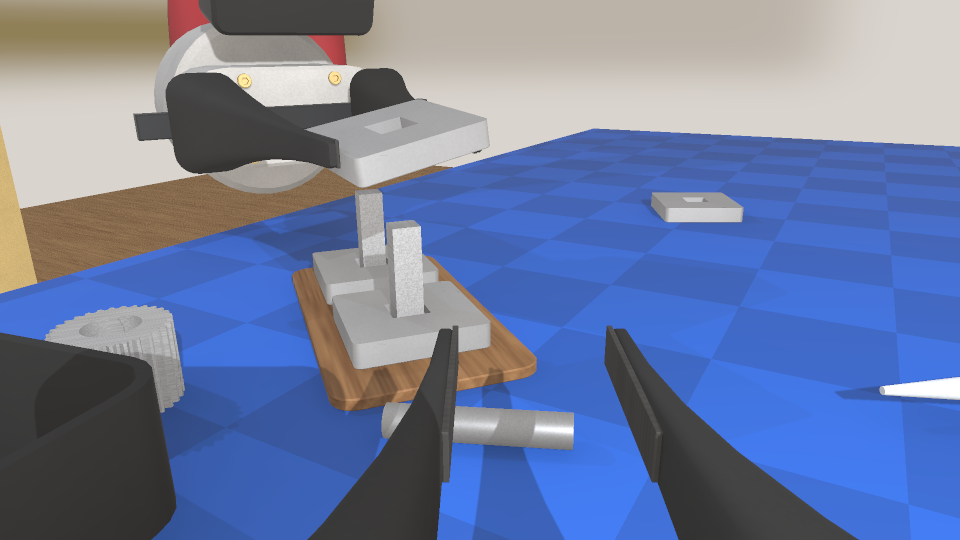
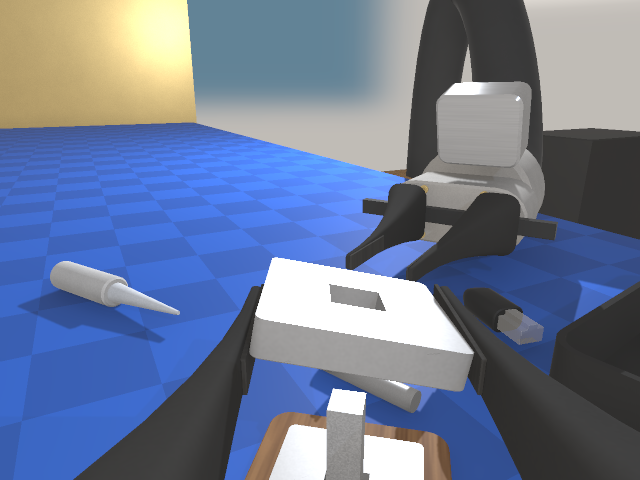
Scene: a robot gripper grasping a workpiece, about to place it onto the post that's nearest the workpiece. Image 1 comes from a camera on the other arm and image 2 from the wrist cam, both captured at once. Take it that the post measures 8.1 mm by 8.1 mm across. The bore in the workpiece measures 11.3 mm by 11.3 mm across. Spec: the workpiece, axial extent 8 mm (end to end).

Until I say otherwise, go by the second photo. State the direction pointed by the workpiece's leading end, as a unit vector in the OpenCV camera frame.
[-0.18, 0.96, 0.23]
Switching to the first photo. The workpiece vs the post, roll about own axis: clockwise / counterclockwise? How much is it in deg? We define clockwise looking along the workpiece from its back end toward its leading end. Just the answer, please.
12° counterclockwise
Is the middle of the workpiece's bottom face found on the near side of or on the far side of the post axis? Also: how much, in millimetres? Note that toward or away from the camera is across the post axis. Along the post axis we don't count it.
2.3 mm to the far side
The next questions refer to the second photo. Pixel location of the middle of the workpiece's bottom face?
(349, 329)
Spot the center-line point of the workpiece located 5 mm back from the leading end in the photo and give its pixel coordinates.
(353, 308)
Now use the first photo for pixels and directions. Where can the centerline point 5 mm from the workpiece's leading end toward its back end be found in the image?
(392, 134)
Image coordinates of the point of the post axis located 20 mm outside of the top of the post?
(399, 153)
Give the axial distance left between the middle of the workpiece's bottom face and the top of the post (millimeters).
20.3
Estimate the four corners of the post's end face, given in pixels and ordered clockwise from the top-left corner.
(385, 222), (413, 219), (420, 226), (392, 229)
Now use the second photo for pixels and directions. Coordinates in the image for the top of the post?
(347, 401)
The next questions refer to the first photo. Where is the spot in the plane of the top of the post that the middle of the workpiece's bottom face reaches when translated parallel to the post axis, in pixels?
(399, 222)
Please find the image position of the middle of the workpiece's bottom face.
(395, 151)
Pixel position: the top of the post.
(403, 224)
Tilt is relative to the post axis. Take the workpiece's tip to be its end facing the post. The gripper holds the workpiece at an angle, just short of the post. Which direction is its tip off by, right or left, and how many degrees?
Right, 7 degrees
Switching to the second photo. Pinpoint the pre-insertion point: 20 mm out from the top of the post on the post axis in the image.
(348, 324)
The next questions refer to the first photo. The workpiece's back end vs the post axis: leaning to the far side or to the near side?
near side
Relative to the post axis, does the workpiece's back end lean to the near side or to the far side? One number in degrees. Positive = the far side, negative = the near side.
-9
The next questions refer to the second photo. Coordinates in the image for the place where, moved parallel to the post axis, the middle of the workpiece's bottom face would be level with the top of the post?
(347, 408)
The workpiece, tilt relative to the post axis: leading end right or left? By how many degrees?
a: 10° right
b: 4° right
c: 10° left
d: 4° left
c
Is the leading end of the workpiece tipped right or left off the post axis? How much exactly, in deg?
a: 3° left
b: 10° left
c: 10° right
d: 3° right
b
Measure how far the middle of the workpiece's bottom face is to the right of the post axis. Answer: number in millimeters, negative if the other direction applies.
0.1
